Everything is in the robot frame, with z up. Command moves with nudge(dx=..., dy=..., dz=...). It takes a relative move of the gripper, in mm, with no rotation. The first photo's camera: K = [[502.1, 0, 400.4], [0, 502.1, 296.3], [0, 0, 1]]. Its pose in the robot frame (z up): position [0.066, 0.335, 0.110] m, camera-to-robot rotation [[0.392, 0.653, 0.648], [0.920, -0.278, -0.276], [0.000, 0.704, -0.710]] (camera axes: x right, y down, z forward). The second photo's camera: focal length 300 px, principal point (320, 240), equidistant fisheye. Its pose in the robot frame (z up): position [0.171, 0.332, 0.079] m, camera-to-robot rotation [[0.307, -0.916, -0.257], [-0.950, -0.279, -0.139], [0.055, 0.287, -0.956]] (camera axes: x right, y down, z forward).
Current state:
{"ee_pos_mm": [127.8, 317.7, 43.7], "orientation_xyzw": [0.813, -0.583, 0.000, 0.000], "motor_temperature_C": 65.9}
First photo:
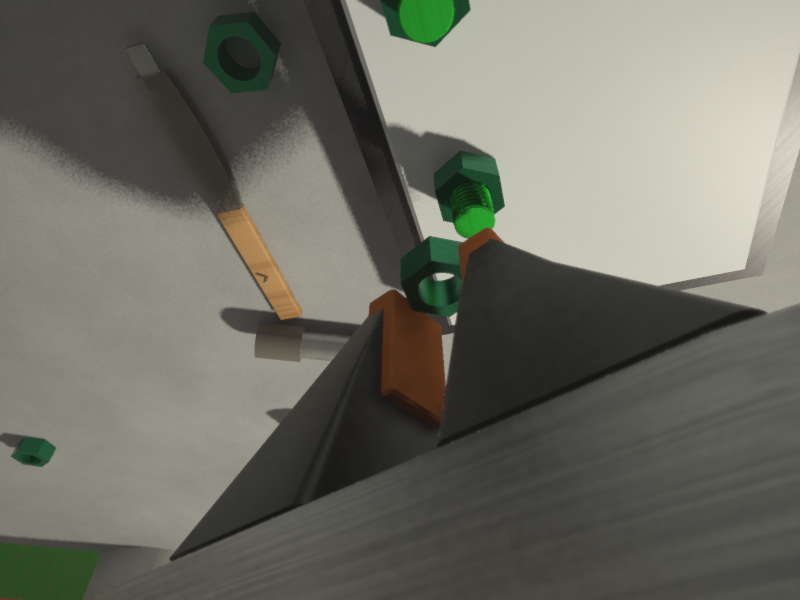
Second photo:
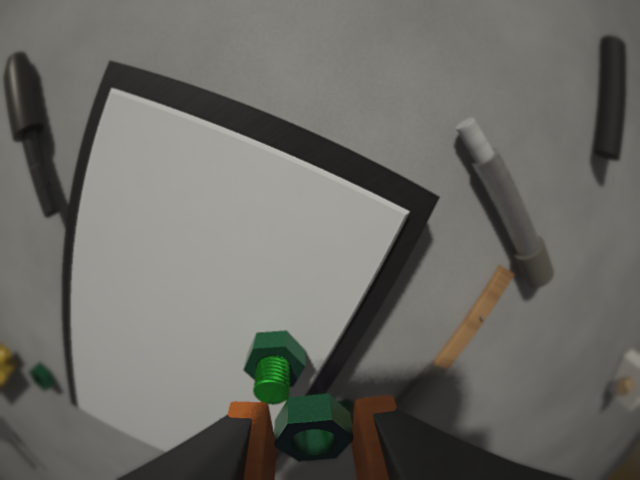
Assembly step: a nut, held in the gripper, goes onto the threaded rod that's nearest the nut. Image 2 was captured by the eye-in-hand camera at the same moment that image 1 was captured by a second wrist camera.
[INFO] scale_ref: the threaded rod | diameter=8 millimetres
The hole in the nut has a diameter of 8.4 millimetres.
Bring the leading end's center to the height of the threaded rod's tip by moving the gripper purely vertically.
nudge(dx=0.0, dy=0.0, dz=-5.9)
